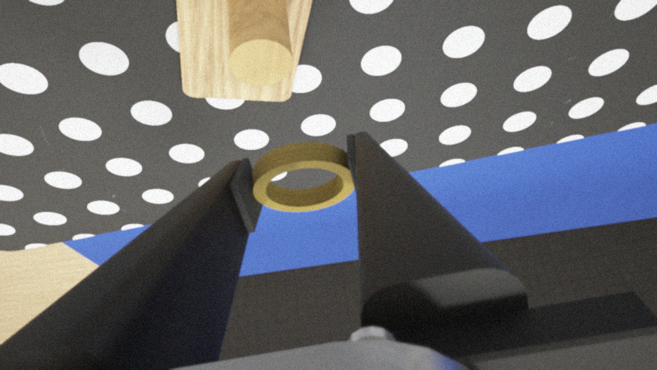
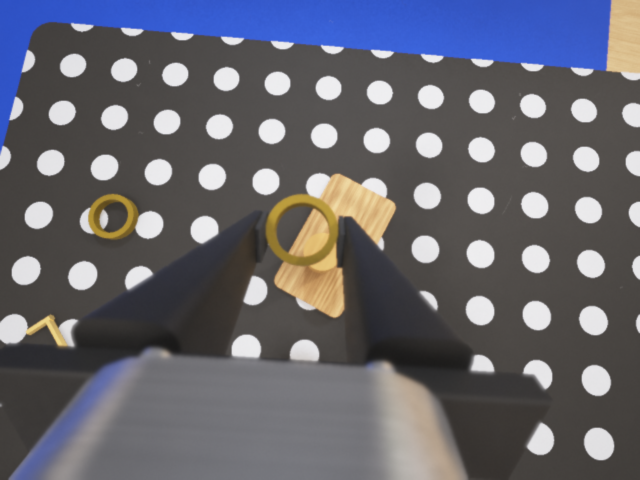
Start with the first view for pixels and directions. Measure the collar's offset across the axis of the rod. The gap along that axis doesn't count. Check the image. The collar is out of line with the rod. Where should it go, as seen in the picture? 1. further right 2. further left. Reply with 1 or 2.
2
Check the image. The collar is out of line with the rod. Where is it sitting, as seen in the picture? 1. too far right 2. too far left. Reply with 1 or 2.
1
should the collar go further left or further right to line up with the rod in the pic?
further left
